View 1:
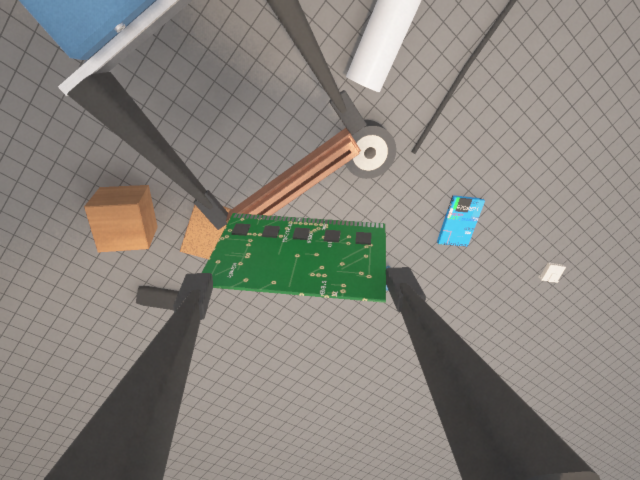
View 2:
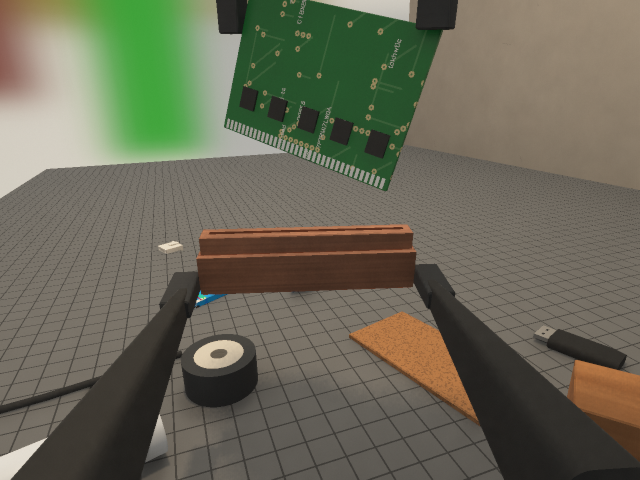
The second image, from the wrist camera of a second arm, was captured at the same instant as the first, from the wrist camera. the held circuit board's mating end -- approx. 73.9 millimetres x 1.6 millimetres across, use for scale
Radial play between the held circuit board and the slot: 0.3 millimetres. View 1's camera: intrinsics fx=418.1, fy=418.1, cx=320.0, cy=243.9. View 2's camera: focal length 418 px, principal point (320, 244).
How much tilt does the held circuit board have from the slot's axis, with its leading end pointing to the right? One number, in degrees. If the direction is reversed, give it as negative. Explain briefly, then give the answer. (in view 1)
Leading end at (308, 219)
50 mm back along its center line: (289, 291)
If it were straight, that would be at (316, 271)
The difference has a component of 29.4 px to the left
At about 2.64 px/mm, that's 29.4 / 2.64 = 11.1 mm
Its tail end leans asin(11.1 / 50) = 13° that way, so its leading end points to the right
Answer: 13
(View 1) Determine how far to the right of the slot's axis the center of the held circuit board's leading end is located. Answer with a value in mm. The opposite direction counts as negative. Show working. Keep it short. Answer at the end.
Leading end at (308, 219), slot at (292, 191)
Gap along the axis ≈ 26.9 mm
Pushed straight in, it lands at (304, 199)
Its miss has a component of 11.4 px to the right
Scale that way ≈ 1.87 px/mm
Offset = 11.4 / 1.87 = 6.1 mm
Answer: 6.1
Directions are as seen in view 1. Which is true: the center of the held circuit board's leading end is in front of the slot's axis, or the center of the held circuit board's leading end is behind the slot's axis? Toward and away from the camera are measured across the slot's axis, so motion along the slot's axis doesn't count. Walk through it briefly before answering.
View 1: leading end at (308, 219), slot at (292, 191)
View 2: leading end at (298, 156), slot at (307, 230)
Let g be the gap along the axis, d the offset away from view 1's camera, and s the offset to the right in view 1
s ≈ 6.1 mm
In view 1 it looks 13.6 mm out along the axis: 0.33 g + 0.94 d - 0.04 s = 13.6
In view 2 it looks 27.7 mm out along the axis: 0.92 g + 0.34 d + 0.18 s = 27.7
Solving: g = 27.0 mm, d = 5.3 mm
Answer: behind
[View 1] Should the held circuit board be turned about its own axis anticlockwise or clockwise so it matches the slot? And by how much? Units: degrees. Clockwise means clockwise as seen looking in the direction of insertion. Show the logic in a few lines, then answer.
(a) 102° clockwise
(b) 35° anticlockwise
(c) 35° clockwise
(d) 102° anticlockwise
Across its leading end, its midline runs from (236, 214) to (382, 224)
Matched to the slot, that would run from (252, 248) to (371, 185)
So it's rolled about 35° clockwise
Answer: b
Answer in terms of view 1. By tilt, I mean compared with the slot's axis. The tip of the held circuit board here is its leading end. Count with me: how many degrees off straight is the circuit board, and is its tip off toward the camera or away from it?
10 degrees, toward the camera.
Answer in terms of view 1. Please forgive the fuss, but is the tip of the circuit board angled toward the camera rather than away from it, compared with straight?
Yes
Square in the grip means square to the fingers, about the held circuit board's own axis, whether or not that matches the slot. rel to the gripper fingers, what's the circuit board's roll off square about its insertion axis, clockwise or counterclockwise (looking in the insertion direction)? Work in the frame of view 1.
counterclockwise
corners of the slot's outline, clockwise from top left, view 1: (237, 227), (348, 150), (350, 153), (240, 230)
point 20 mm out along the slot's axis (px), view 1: (293, 205)
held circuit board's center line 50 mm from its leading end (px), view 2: (336, 10)
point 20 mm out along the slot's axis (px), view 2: (306, 180)
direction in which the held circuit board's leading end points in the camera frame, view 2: [-0.27, 0.90, 0.35]
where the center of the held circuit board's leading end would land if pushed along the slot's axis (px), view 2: (299, 223)
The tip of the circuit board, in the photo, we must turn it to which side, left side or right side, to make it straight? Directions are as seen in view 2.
right
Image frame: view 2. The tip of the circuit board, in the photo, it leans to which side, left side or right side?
left
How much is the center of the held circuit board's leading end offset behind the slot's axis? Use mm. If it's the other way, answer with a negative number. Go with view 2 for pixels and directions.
7.6
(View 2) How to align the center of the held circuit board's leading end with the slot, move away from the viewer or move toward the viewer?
toward
